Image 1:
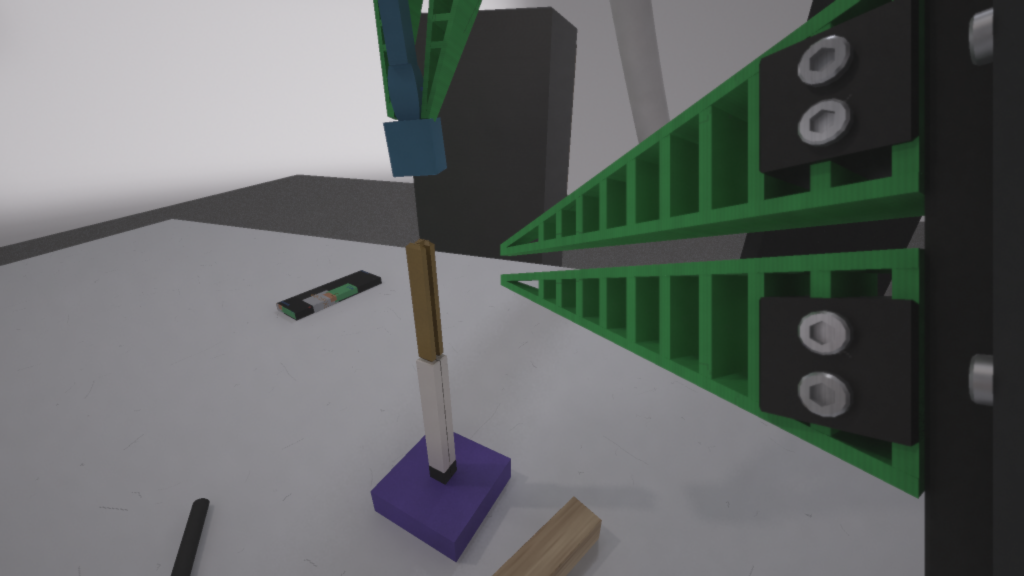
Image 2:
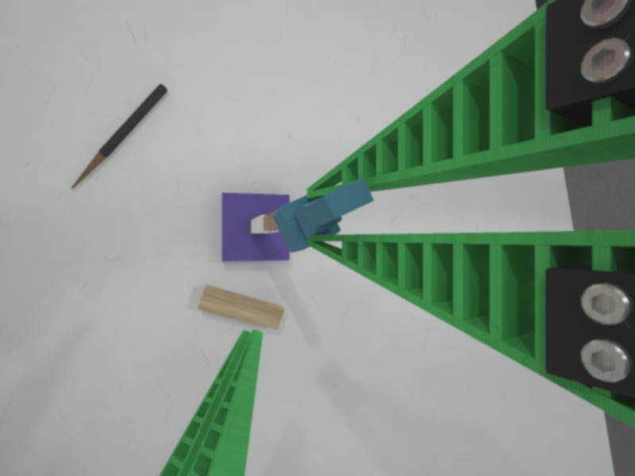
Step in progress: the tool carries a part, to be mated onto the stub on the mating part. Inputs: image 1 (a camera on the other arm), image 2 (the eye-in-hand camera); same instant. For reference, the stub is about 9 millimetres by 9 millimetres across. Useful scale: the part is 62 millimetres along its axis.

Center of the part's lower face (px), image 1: [421, 172]
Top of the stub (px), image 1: [419, 241]
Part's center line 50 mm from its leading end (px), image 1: [397, 27]
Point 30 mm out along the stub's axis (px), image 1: [412, 172]
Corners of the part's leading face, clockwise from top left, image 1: [391, 177], [406, 170], [447, 167], [437, 174]
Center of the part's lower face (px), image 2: [299, 225]
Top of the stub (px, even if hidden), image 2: [286, 218]
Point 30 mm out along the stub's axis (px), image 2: [299, 215]
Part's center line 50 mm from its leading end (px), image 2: [335, 205]
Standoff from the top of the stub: 30 mm
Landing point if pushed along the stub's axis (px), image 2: [287, 227]
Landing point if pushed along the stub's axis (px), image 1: [427, 243]
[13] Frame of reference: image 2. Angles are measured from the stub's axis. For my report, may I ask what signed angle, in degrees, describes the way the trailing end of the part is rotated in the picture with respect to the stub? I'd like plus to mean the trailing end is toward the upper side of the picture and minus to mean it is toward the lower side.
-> +5°
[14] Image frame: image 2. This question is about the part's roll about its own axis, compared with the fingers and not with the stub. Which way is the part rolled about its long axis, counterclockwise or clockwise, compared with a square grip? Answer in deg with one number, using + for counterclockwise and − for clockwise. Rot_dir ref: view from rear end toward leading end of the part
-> +25
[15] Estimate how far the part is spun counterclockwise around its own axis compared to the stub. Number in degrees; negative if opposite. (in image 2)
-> +25
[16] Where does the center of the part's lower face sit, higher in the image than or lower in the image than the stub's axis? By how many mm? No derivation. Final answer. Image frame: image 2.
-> Lower, 4 mm
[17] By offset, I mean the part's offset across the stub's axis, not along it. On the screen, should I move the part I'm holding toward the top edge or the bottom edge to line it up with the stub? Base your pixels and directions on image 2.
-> top
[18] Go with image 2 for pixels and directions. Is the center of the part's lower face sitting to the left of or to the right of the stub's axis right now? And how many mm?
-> 0 mm
